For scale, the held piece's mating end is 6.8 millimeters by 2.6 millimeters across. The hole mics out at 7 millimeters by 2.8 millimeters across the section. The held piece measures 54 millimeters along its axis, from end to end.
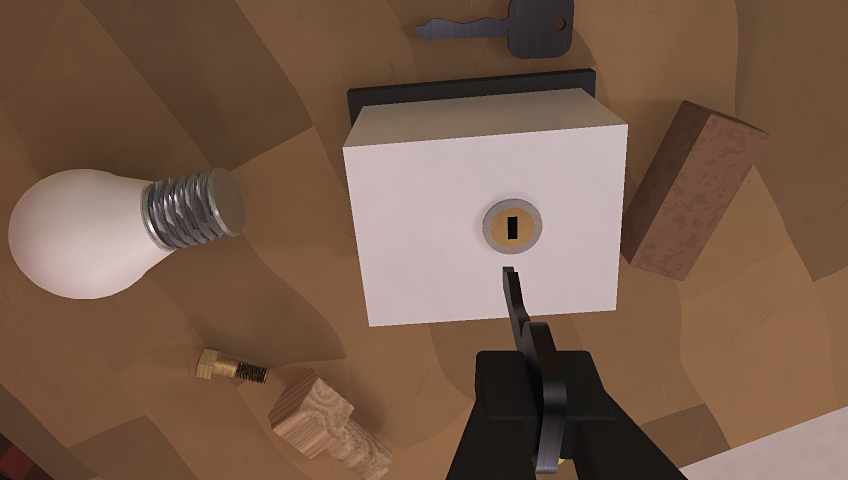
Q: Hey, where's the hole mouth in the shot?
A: [512, 228]

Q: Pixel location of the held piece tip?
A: [507, 270]

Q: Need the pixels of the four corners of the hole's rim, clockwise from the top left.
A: [507, 217], [517, 216], [517, 238], [507, 239]

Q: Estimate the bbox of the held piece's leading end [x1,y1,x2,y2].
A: [502, 266, 513, 273]

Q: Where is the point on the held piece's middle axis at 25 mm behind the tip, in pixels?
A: [523, 332]

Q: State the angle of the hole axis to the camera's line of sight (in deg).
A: 25

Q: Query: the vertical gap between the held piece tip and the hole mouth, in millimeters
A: 26.1

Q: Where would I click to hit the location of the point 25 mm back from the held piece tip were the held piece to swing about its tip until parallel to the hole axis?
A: [522, 326]

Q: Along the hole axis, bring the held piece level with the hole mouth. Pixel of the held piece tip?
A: [496, 227]

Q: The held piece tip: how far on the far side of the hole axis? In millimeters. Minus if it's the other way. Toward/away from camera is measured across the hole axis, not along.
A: -1.6

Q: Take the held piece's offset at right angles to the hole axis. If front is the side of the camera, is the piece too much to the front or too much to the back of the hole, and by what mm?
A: Too much to the front, 1.6 mm.

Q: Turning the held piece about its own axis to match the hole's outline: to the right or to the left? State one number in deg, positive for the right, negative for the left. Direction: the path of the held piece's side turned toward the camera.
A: -5

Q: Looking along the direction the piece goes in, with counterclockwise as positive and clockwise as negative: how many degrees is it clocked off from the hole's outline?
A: -5°

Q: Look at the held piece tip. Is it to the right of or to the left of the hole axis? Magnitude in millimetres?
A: 4.3 mm left

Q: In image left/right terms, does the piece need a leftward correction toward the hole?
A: No

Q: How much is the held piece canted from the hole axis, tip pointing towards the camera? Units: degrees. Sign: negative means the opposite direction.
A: 3

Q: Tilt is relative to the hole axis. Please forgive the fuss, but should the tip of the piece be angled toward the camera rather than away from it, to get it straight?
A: No
